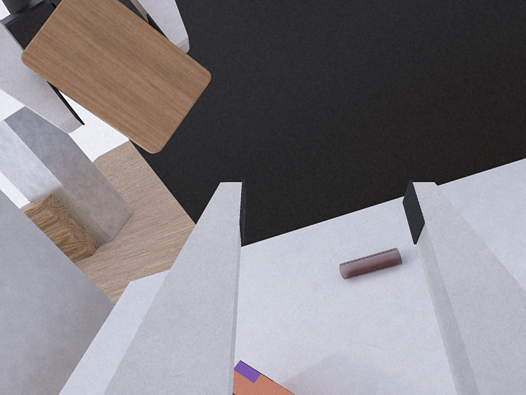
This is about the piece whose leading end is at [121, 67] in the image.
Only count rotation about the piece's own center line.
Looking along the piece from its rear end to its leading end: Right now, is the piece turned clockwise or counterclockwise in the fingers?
Clockwise

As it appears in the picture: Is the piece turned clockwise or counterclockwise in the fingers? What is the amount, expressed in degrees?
Counterclockwise, 18°

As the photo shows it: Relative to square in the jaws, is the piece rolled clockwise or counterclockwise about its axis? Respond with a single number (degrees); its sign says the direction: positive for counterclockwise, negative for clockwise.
18

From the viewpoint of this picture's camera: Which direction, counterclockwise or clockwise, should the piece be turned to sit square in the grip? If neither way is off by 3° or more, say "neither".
Clockwise
